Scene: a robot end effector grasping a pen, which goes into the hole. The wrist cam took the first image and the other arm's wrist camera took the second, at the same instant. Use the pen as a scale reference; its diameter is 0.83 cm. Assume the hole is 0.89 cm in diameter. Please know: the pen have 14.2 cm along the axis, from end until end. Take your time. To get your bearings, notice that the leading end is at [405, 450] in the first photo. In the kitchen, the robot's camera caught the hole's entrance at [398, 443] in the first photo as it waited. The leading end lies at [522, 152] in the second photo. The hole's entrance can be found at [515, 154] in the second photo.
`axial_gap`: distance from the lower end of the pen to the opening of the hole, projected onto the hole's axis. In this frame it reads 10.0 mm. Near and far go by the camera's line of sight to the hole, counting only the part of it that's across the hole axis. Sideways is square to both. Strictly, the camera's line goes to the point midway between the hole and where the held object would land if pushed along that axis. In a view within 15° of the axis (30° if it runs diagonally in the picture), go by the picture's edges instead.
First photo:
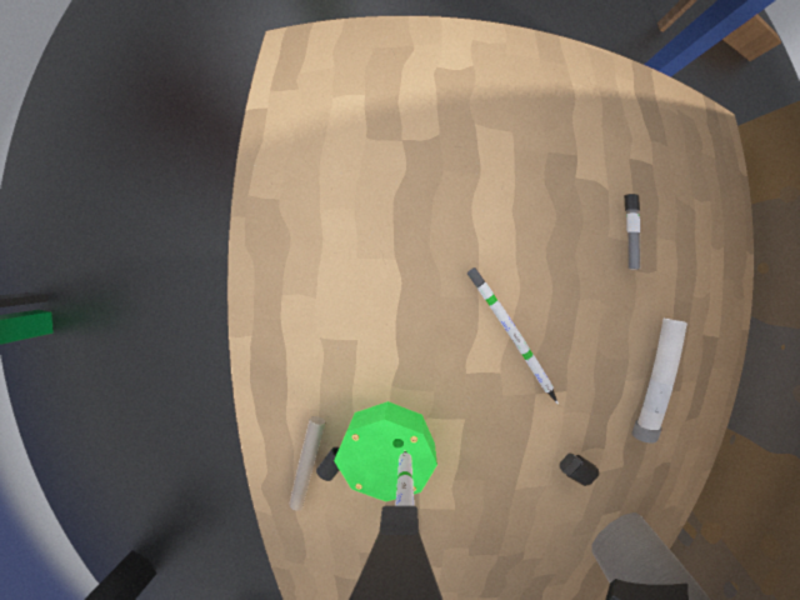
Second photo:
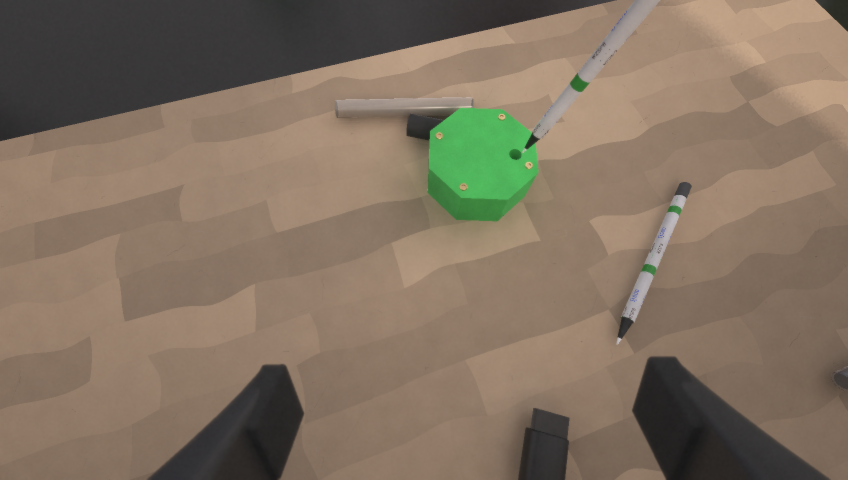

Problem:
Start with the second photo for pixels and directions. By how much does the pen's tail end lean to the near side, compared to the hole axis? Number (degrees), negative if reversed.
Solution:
-11

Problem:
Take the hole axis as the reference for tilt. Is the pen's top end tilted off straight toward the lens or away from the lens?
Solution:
Away from the lens, 11 degrees.

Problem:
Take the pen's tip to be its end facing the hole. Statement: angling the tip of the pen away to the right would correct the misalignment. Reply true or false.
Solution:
true

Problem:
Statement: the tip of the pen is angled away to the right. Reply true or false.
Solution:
false

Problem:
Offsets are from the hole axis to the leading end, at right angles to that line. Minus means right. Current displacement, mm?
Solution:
-3.9 mm

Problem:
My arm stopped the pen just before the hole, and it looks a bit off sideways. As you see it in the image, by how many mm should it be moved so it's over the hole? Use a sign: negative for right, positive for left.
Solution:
+3.9 mm

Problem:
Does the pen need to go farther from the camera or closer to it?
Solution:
Farther from the camera, by 4.2 mm.

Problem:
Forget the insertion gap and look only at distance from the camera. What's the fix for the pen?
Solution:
Move it away from the camera.
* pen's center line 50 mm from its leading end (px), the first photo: [405, 474]
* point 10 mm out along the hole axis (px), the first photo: [397, 450]
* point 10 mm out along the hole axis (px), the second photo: [519, 145]
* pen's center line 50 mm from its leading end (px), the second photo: [569, 95]
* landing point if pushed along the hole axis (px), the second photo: [518, 161]
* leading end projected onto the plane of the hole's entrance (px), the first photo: [405, 443]

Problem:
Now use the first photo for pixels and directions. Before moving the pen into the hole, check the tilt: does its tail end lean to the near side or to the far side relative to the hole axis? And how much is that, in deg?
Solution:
near side, 16°

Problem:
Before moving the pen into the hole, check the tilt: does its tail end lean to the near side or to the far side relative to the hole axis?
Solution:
near side
